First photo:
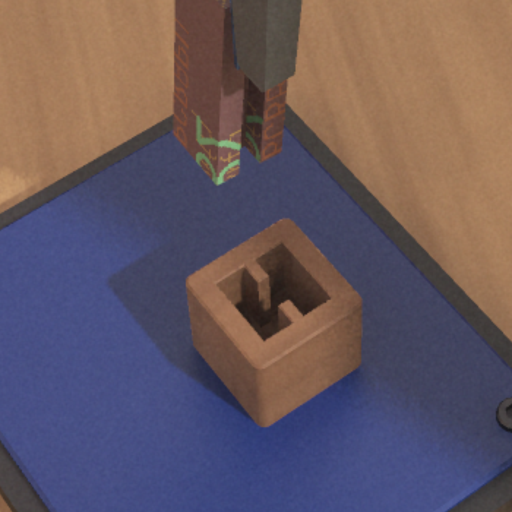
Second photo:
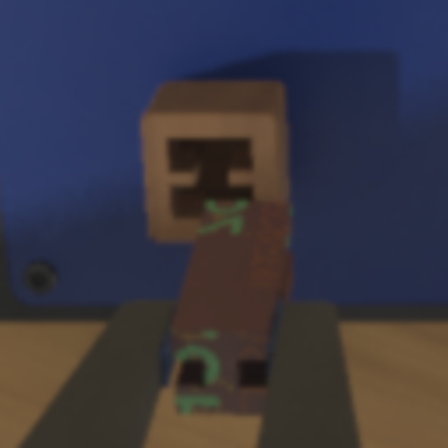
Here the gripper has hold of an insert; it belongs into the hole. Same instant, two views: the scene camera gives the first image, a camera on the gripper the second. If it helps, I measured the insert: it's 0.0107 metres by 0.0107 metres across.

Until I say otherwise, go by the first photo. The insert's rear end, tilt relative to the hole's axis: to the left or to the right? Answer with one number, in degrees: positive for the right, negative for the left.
+4.8

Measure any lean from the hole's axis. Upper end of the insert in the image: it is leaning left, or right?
right

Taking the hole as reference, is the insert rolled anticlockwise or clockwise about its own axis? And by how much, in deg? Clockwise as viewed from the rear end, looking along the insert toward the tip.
Clockwise, 0.6°

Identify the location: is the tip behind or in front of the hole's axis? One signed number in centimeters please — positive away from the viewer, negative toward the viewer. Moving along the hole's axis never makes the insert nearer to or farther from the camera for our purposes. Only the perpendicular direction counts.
+0.63

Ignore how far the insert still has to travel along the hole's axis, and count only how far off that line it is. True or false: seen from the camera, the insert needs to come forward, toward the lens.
True

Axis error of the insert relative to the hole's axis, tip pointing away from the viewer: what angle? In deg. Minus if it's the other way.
-2.4
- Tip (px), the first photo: (227, 143)
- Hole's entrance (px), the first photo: (273, 290)
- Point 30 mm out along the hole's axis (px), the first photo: (266, 170)
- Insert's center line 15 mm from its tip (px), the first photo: (230, 70)
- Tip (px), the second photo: (250, 239)
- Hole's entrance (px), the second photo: (211, 179)
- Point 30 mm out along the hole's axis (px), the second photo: (186, 252)
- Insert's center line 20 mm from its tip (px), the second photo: (234, 313)
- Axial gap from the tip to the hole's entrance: 2.82 cm
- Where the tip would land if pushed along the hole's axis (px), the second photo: (267, 172)
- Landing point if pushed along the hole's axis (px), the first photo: (236, 256)
